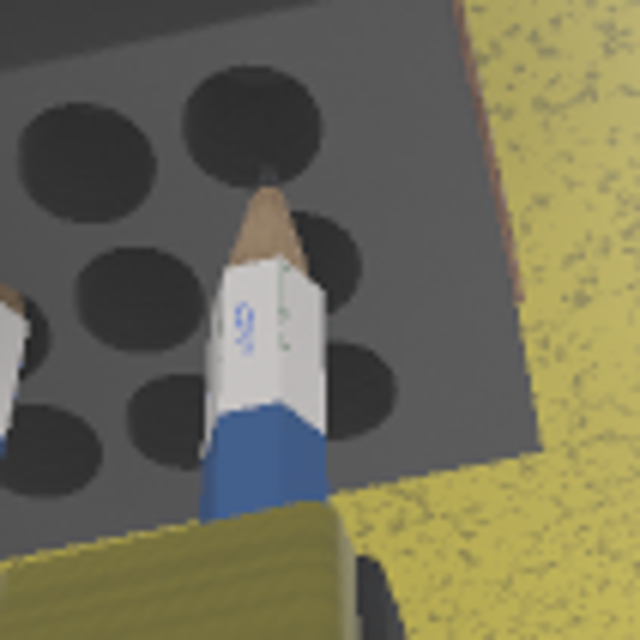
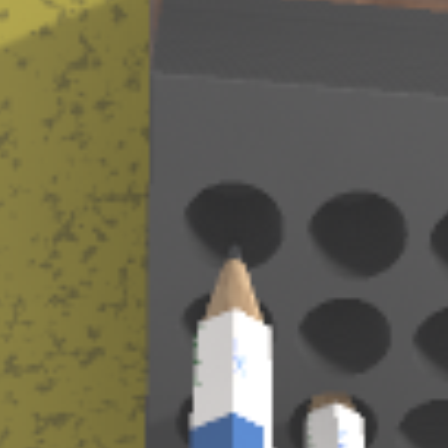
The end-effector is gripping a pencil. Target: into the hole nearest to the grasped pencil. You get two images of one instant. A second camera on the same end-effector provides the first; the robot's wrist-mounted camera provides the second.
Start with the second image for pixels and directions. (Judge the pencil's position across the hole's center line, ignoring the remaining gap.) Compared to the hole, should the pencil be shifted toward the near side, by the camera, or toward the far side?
Toward the far side, 2 mm.
